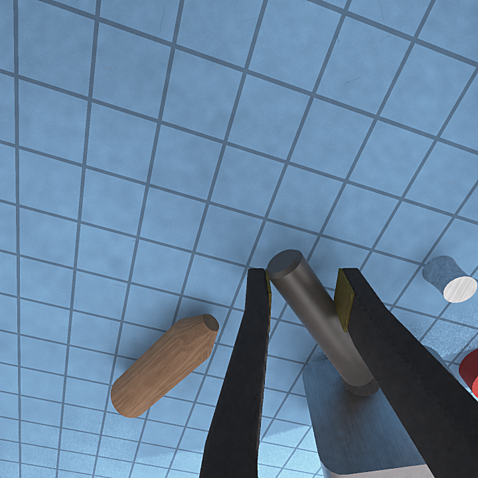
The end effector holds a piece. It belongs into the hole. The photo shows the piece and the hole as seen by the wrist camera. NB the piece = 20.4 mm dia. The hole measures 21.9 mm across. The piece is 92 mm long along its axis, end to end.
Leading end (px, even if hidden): [359, 371]
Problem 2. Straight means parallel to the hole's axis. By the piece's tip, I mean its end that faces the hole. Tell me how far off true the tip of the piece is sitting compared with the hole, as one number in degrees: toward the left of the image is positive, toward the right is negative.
-19°
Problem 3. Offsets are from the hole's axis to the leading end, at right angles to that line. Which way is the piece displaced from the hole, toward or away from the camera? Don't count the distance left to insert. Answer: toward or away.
away
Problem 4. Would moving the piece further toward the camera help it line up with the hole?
Yes
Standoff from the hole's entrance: 4.6 mm
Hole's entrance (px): [360, 379]
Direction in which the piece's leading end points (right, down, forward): [0.56, 0.75, 0.36]
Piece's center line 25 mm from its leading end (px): [341, 345]
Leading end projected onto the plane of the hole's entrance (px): [360, 377]
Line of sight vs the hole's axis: 37 degrees
